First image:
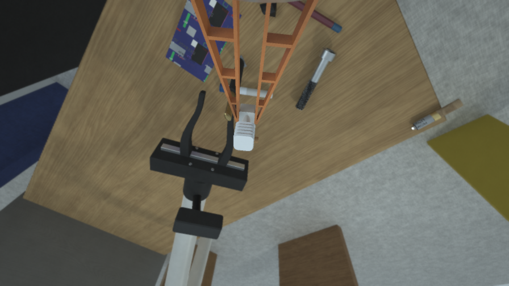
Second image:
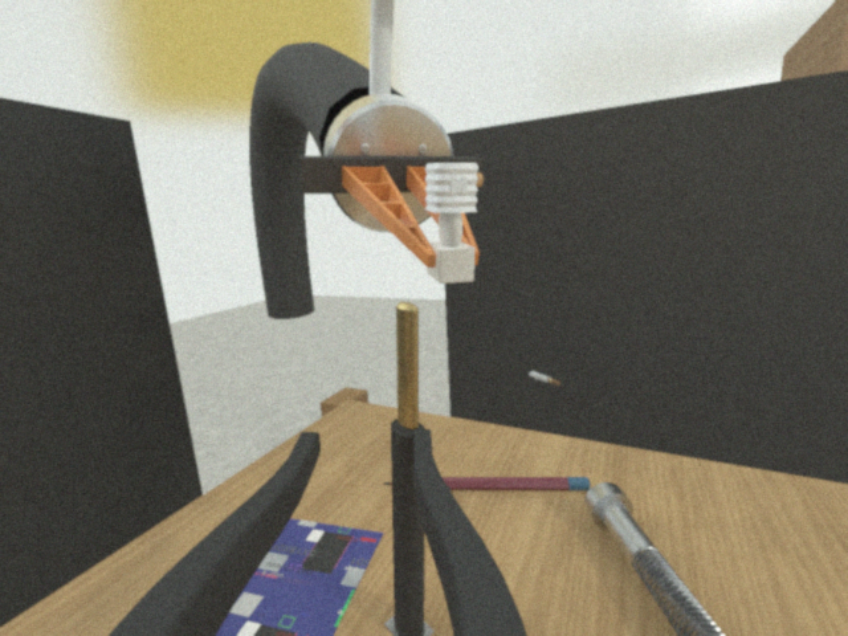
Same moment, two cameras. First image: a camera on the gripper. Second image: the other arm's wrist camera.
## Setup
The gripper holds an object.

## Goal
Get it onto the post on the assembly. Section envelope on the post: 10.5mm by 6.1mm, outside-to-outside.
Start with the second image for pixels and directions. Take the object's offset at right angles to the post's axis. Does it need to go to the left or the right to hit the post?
left
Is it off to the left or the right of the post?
right
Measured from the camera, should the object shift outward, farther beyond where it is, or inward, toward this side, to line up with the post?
Inward
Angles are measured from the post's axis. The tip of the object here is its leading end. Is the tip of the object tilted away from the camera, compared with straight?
Yes
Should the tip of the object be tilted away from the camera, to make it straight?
No
